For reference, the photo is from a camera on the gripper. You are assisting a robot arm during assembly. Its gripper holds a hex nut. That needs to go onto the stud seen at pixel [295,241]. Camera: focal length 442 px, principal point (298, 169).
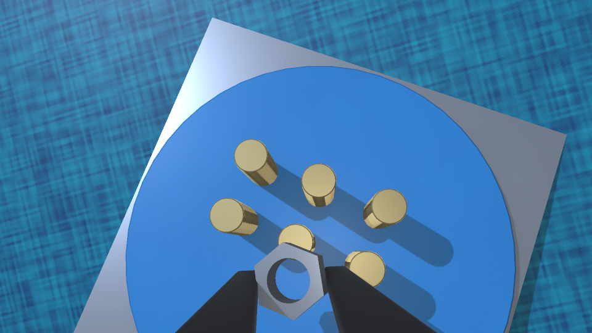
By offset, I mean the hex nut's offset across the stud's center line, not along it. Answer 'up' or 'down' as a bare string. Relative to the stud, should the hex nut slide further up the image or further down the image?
up

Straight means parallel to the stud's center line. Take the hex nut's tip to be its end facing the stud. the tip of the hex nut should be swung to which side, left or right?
left
